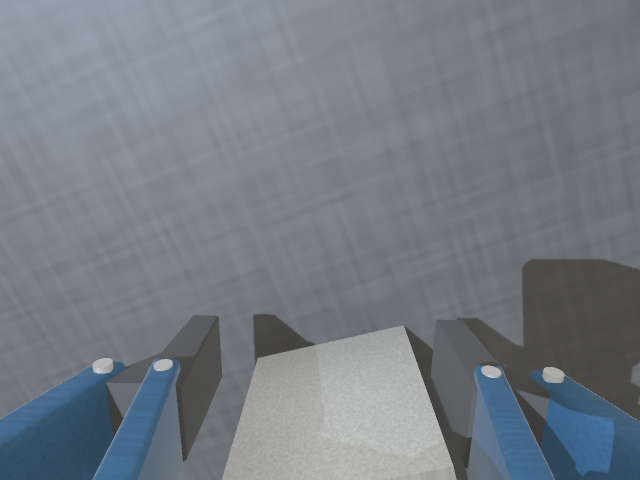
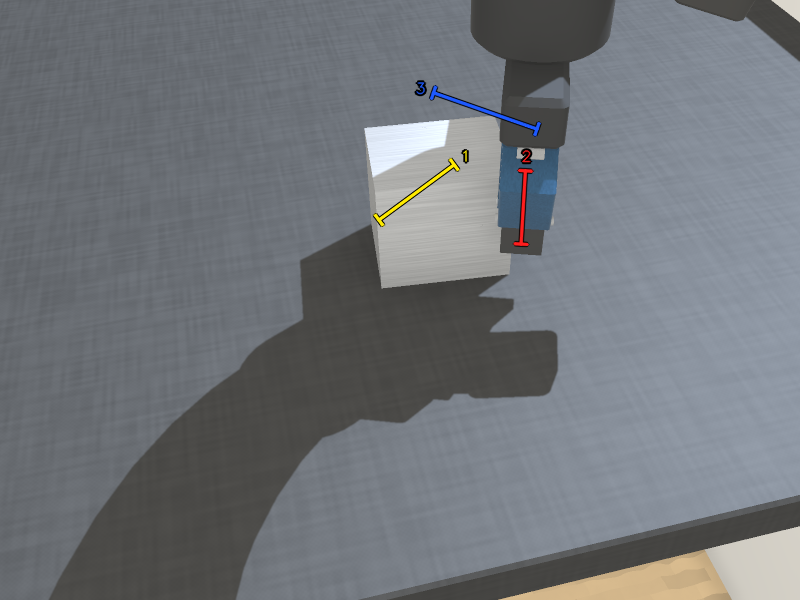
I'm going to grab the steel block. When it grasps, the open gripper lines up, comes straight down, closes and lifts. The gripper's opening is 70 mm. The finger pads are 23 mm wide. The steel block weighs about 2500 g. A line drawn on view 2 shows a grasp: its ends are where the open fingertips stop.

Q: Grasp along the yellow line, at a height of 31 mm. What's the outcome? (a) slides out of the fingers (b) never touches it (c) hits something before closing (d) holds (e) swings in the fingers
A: c
